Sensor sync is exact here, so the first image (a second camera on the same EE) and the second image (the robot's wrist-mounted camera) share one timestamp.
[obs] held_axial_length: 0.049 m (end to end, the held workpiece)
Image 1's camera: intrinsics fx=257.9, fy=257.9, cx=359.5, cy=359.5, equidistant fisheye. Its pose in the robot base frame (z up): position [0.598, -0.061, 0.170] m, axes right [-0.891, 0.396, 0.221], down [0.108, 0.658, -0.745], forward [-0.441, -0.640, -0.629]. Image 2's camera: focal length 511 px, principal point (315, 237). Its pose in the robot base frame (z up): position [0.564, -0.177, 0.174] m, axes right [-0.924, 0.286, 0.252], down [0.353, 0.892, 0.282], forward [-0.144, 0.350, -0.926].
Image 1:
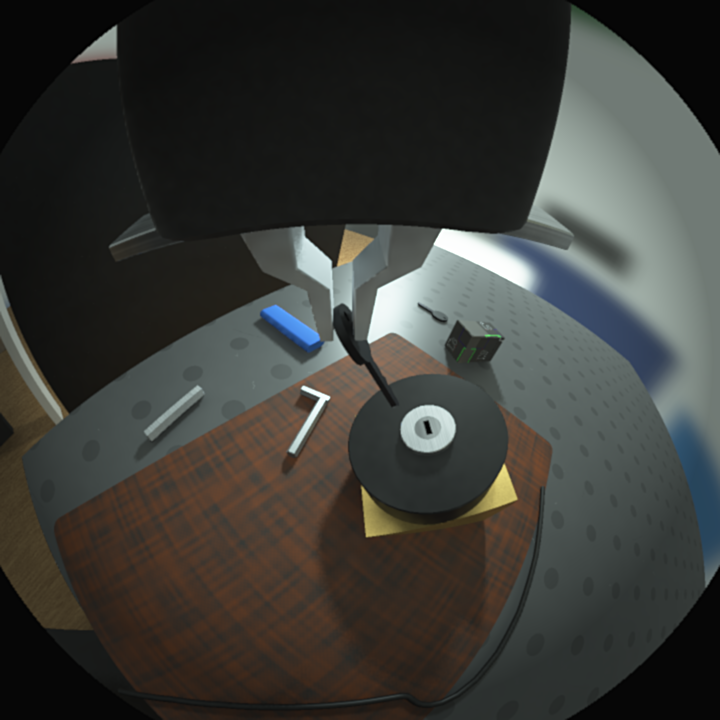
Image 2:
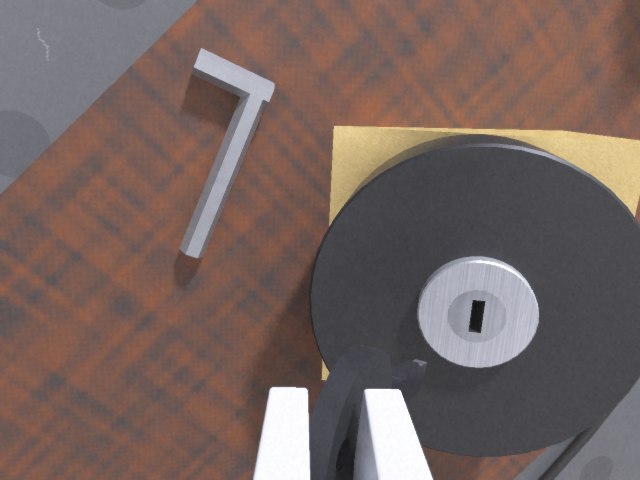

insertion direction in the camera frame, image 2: [0.20, -0.27, 0.94]
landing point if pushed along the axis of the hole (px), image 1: (402, 435)

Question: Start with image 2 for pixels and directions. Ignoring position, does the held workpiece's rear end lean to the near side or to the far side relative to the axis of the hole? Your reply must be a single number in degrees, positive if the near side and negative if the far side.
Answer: 16

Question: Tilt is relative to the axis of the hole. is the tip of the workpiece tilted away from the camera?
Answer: yes
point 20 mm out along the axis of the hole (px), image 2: (485, 356)
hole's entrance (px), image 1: (427, 427)
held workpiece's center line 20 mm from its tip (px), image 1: (374, 370)
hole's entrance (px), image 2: (476, 316)
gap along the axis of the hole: 25.8 mm
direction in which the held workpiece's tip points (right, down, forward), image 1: [0.49, 0.77, 0.42]
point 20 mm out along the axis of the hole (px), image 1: (426, 404)
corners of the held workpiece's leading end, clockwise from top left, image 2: (415, 359), (427, 362), (425, 373), (414, 370)
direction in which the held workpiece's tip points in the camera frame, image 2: [0.44, -0.01, 0.90]
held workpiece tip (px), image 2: (420, 366)
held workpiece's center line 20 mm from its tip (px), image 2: (390, 394)
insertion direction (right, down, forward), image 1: [0.23, 0.72, 0.65]

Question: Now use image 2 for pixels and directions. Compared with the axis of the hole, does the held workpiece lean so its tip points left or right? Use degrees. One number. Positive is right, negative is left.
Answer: 12
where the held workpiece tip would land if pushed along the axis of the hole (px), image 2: (421, 314)
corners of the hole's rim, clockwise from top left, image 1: (423, 421), (428, 420), (432, 433), (426, 435)
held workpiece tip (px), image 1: (396, 405)

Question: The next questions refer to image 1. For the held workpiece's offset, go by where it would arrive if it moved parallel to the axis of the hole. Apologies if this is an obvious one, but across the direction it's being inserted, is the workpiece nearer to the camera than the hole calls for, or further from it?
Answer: nearer

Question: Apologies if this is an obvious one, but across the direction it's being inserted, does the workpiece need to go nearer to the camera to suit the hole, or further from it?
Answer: further
